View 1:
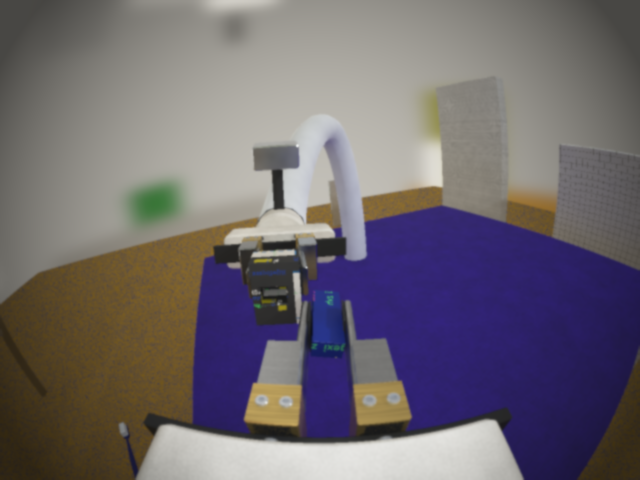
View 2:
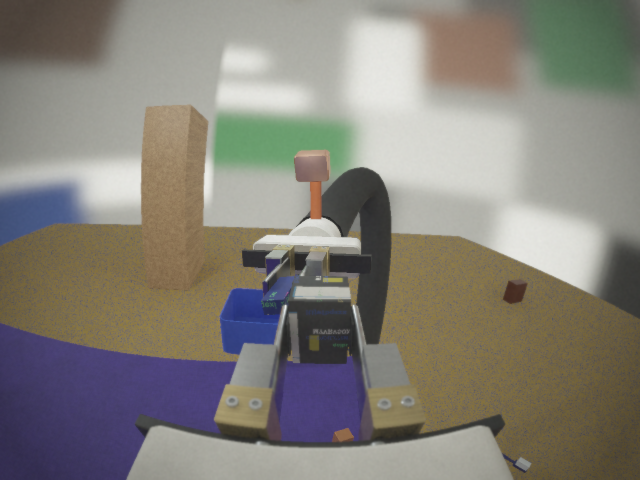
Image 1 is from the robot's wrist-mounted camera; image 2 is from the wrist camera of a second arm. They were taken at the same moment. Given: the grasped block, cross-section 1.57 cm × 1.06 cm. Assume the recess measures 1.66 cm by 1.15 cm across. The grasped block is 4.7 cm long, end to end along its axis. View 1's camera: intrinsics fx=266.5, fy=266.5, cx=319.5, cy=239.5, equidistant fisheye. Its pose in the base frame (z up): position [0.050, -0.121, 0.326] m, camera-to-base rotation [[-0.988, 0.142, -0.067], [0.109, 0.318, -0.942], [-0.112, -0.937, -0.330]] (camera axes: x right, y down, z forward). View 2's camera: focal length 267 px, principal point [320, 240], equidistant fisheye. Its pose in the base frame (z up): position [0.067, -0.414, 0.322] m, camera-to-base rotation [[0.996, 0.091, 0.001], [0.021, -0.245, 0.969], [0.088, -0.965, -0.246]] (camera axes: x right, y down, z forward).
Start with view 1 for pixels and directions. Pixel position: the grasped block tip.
[325, 297]
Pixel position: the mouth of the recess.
[273, 296]
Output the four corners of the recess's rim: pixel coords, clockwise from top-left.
[259, 288], [285, 287], [287, 303], [261, 304]
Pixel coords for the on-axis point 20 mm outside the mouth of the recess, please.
[271, 311]
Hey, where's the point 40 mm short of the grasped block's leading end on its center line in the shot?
[327, 341]
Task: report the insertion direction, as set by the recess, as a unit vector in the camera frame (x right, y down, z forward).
[-0.10, -0.24, 0.97]
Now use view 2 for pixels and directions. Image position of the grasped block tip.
[273, 307]
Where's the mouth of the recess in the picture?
[324, 307]
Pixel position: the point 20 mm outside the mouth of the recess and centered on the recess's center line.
[324, 291]
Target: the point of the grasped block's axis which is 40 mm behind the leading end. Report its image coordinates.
[288, 285]
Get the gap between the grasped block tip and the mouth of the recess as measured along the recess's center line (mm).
2.2 mm
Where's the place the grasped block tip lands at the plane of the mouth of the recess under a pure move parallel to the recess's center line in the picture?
[273, 309]
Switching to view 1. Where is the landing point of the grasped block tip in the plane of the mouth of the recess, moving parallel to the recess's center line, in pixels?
[324, 296]
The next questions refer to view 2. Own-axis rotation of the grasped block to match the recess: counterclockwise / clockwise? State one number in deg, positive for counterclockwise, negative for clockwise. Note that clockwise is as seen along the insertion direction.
+8
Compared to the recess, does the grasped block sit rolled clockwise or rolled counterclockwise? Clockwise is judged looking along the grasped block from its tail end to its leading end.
Clockwise
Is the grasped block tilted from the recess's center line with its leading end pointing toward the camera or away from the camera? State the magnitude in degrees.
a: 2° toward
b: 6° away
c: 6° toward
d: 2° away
c
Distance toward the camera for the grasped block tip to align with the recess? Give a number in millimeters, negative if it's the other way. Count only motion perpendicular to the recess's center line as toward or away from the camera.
+8.3
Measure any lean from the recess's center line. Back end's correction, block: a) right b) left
b
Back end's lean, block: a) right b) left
a
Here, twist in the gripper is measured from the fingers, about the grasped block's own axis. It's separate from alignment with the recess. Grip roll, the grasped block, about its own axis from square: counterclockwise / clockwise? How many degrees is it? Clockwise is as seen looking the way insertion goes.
Clockwise, 8°
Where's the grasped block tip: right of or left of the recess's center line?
Left
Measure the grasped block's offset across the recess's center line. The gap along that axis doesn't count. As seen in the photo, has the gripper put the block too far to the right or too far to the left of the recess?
It has put it too far to the left.
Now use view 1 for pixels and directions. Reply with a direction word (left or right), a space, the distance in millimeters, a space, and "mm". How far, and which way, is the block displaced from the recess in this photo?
right 32.5 mm
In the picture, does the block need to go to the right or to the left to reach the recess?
It needs to go to the left.
